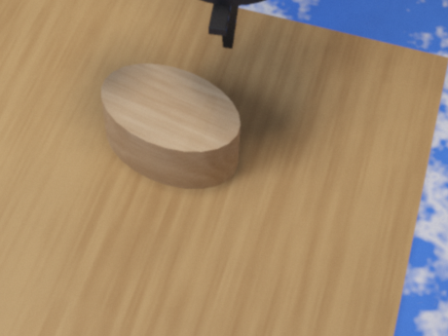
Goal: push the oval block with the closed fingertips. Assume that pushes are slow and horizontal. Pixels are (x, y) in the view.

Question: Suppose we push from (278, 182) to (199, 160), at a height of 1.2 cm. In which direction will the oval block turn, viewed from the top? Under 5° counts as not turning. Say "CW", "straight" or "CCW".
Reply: CW
